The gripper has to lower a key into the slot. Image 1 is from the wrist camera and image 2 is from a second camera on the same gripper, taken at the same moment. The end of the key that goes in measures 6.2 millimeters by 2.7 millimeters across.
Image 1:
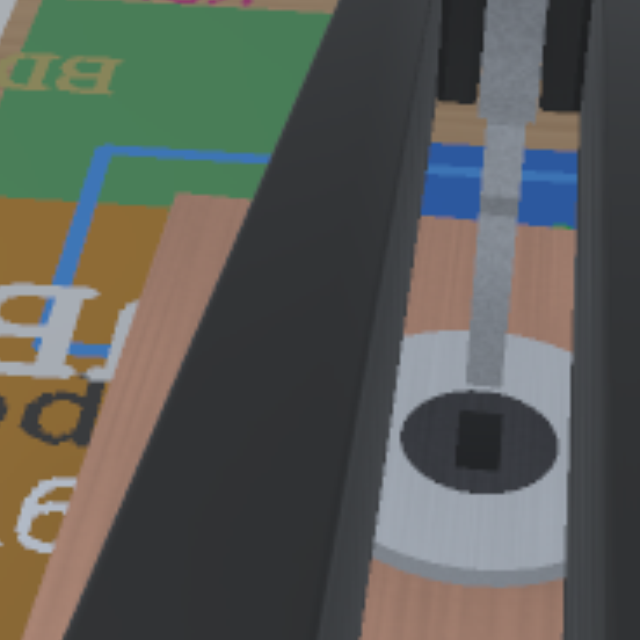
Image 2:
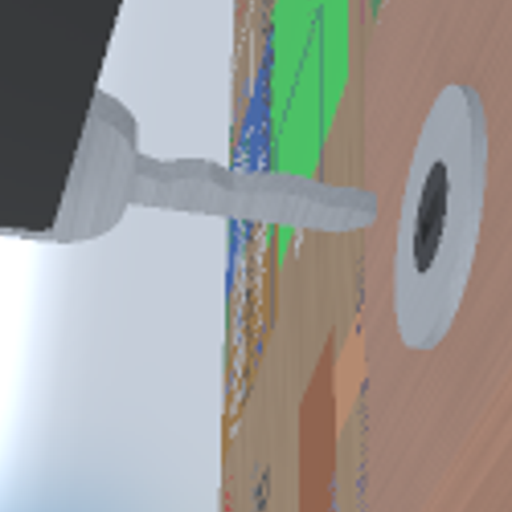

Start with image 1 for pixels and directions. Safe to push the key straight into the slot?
Yes. It's lined up and straight, so push it straight in.
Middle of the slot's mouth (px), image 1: [479, 440]
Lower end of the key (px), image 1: [484, 378]
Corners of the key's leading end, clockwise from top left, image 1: [466, 369], [502, 372], [501, 387], [465, 384]
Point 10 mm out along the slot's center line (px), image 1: [488, 335]
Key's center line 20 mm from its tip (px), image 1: [503, 152]
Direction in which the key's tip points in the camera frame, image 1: [-0.04, 0.88, 0.48]
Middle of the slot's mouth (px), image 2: [430, 217]
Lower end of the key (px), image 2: [374, 209]
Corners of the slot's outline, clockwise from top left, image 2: [439, 185], [440, 210], [421, 248], [421, 223]
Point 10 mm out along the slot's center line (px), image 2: [338, 204]
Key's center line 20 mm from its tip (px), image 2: [188, 183]
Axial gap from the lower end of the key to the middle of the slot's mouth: 6.1 mm
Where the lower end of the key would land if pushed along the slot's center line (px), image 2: [431, 216]
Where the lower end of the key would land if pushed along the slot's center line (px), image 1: [478, 441]
